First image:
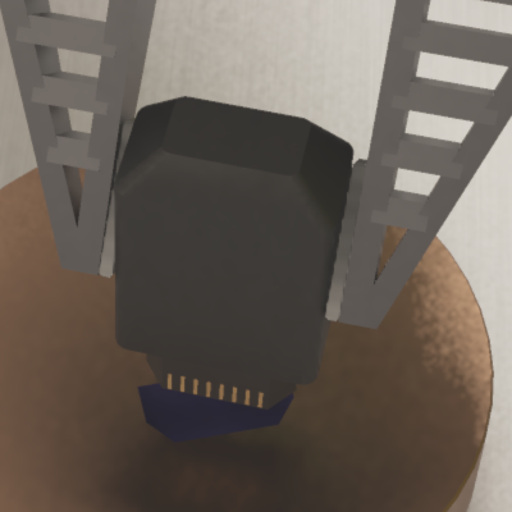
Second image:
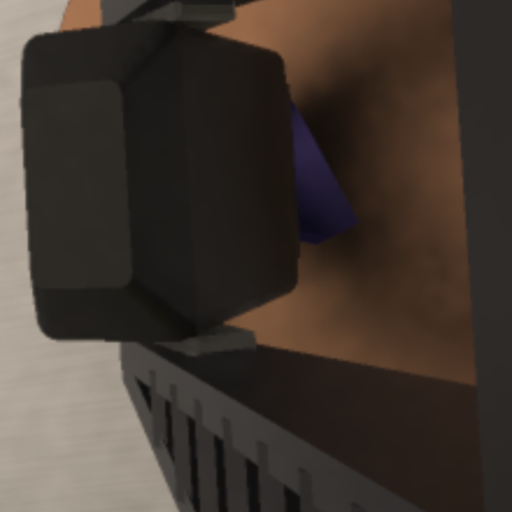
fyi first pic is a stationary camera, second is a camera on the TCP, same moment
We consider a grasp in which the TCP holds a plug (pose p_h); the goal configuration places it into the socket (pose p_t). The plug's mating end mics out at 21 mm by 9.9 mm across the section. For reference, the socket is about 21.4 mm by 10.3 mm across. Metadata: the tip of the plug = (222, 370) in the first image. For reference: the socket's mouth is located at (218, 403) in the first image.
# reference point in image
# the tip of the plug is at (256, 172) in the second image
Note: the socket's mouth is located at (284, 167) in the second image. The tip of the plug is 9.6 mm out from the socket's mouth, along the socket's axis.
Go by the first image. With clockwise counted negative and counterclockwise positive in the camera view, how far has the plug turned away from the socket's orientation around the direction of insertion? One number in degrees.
-25°

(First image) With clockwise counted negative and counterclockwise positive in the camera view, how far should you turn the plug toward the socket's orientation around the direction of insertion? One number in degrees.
+25°

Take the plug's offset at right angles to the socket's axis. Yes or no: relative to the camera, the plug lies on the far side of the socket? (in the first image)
No

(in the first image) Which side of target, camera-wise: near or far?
Near.
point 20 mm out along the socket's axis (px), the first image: (223, 320)
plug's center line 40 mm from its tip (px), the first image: (233, 185)
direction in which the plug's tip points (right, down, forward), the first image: [0.00, 0.60, 0.80]
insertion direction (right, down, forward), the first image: [0.01, 0.59, 0.80]
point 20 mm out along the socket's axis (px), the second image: (235, 170)
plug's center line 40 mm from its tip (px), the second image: (122, 182)
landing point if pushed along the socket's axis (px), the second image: (278, 171)
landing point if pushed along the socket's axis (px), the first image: (220, 409)
